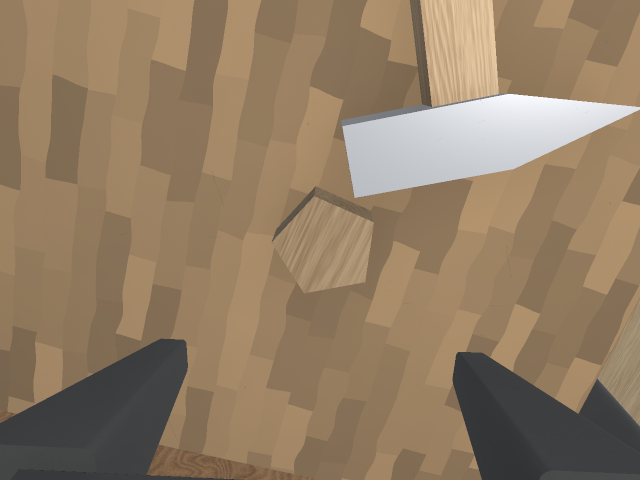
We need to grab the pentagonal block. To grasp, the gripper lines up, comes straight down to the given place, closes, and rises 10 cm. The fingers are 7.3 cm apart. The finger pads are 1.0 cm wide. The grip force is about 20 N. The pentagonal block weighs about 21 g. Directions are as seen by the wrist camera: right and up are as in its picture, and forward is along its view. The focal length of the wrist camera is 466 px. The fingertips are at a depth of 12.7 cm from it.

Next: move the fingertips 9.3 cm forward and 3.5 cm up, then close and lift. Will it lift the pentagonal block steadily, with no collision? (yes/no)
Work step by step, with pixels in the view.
Open fingertips: [242, 231] and [396, 238]
Their height above the table: 2.4 cm
Way in: clear.
Between the pads: nothing. They close 0.3 cm short of it.
Answer: no
